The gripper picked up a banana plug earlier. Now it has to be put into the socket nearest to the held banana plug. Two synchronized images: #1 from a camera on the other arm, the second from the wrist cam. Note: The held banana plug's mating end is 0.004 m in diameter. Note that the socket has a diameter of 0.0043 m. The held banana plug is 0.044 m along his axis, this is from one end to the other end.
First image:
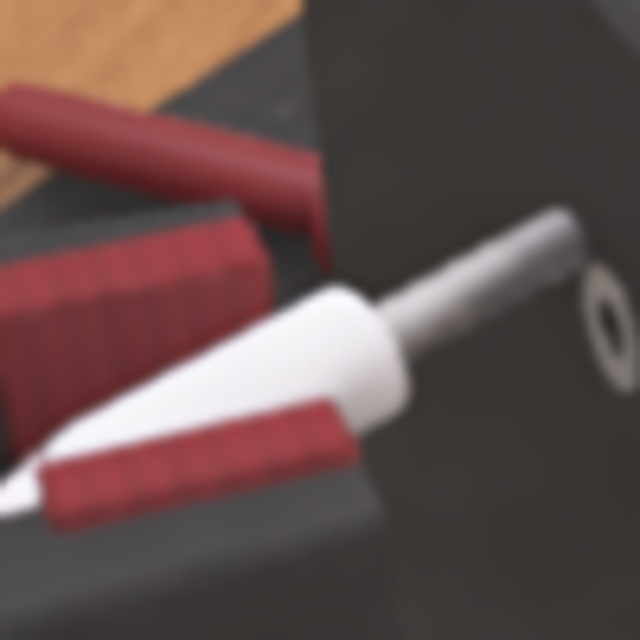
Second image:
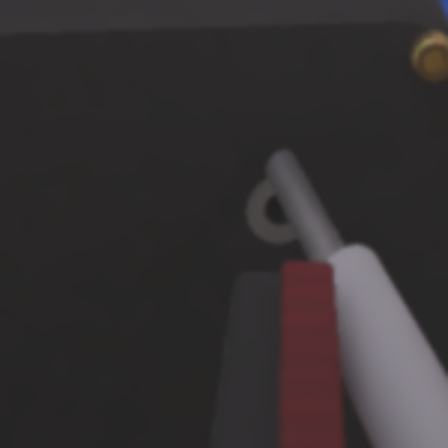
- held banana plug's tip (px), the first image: (572, 235)
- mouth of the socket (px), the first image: (611, 328)
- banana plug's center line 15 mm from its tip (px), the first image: (398, 332)
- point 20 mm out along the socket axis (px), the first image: (333, 406)
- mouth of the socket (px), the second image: (280, 209)
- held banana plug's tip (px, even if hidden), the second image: (278, 163)
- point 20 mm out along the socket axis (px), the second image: (292, 371)
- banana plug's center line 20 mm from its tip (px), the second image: (353, 304)
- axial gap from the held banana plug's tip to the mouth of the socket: 2.4 mm
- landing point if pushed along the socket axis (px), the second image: (277, 148)
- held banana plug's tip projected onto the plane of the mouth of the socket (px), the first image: (605, 226)
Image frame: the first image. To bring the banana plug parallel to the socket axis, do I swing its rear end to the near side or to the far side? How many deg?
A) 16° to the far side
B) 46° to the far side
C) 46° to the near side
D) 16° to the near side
A
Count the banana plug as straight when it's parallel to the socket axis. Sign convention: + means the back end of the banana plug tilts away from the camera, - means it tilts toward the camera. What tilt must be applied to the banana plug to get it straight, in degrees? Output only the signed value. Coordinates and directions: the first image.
+16
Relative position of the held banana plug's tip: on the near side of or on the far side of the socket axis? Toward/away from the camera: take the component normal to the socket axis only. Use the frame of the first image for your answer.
near side
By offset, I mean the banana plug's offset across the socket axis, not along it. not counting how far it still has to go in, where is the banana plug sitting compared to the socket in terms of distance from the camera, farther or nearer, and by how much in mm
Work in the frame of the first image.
nearer, 4.5 mm
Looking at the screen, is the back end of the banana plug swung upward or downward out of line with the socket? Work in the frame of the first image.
downward
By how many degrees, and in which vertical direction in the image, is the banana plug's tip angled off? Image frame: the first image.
12° up
